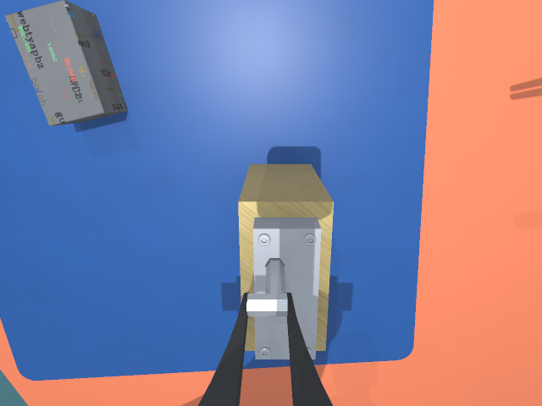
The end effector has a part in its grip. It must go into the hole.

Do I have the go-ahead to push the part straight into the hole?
Yes. It's lined up and straight, so slide it straight in.
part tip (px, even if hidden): [275, 267]
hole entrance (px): [274, 266]
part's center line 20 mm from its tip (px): [275, 287]
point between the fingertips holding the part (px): [267, 297]
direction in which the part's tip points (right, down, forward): [0.00, -0.29, 0.96]
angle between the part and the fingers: 0°
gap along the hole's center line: 0.1 cm
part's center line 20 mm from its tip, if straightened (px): [275, 287]
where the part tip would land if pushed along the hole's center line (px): [275, 265]
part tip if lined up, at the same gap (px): [274, 267]
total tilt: 0°
